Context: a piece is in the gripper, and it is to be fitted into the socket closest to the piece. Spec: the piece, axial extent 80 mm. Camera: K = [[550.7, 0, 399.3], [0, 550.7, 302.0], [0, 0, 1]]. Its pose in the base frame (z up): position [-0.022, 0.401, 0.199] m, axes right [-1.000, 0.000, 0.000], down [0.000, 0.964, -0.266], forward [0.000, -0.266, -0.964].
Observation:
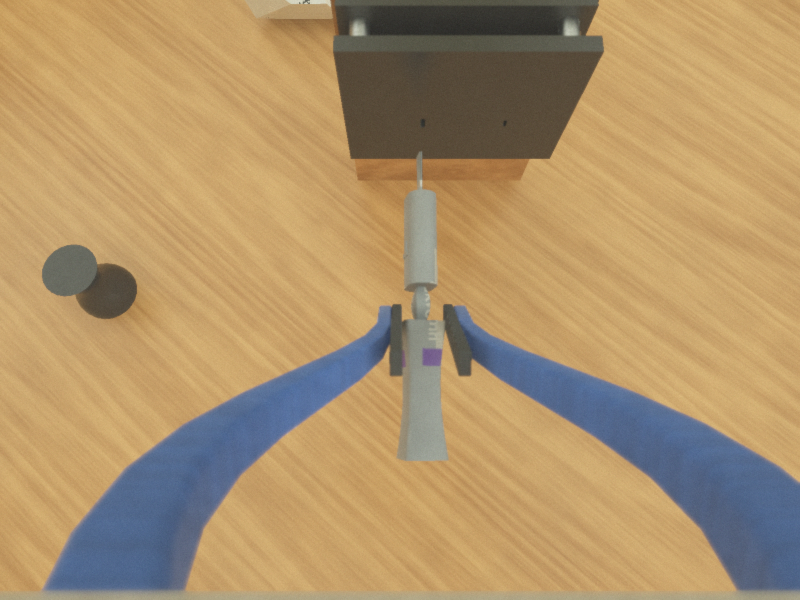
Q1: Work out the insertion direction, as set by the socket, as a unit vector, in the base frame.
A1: [0.00, -1.00, 0.00]
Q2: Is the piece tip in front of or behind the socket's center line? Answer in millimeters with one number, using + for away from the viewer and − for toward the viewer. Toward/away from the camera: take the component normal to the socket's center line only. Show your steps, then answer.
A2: Leading end at (419, 154), socket at (422, 123)
Gap along the axis ≈ 9.8 mm
Pushed straight in, it lands at (419, 122)
Its miss has a component of 0.7 px toward the viewer
Scale that way ≈ 2.1 px/mm
Offset = 0.7 / 2.1 = 0.3 mm
So: -0.3
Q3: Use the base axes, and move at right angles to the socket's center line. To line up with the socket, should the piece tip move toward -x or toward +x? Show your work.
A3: Move to the right ≈ 1.0 mm, along [-1.00, 0.00, 0.04]
Move away from the viewer ≈ 0.3 mm, along [-0.04, 0.00, -1.00]
x: 1.0 × -1.0 + 0.3 × -0.04 = -1.0 mm
So: -x
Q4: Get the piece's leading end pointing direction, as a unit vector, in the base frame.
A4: [0.00, -1.00, 0.06]
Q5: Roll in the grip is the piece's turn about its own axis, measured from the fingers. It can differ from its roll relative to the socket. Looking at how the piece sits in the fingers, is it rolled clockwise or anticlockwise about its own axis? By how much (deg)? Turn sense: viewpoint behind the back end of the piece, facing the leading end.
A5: Unclear from this view: probably between 33° clockwise and 2° clockwise. A closer look or another angle would help.
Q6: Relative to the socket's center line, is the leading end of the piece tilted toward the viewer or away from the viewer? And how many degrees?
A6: 4° toward
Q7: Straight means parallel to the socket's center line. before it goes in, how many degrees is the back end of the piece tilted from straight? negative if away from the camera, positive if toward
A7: -4°
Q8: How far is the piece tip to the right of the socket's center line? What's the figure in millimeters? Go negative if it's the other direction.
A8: -1.0
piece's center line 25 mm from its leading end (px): (420, 242)
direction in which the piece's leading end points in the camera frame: [0.00, -0.98, 0.20]
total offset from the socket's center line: 1.1 mm
